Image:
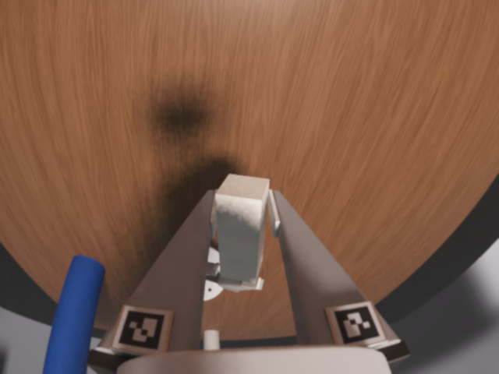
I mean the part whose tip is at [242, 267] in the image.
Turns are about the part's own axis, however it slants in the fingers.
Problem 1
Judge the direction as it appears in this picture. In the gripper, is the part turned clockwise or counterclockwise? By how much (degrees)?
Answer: clockwise, 15°
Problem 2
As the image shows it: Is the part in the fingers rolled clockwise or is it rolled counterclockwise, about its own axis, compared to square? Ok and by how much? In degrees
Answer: clockwise, 15°
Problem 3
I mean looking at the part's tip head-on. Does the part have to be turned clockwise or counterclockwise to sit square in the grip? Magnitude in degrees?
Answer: clockwise, 15°
